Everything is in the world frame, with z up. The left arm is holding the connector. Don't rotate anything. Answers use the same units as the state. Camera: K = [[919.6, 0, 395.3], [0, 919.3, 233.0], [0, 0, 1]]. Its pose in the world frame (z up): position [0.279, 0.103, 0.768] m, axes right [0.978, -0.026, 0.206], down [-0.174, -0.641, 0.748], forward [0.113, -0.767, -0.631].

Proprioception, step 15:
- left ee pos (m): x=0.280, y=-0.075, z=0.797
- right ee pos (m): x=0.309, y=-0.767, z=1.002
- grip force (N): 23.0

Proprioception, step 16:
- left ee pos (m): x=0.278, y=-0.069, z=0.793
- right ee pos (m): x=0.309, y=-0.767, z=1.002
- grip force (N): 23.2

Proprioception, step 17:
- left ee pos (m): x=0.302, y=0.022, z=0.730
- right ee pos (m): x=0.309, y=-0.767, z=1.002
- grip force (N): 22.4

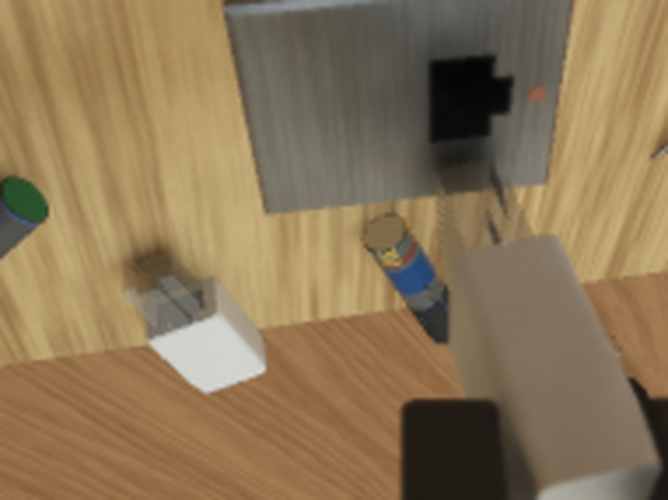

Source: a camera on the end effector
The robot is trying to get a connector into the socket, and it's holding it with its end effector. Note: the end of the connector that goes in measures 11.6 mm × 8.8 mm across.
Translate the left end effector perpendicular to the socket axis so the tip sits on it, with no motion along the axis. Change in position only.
x=0.000, y=0.013, z=0.000
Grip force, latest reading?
22.4 N
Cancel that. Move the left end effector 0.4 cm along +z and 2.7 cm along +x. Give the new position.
x=0.329, y=0.022, z=0.734
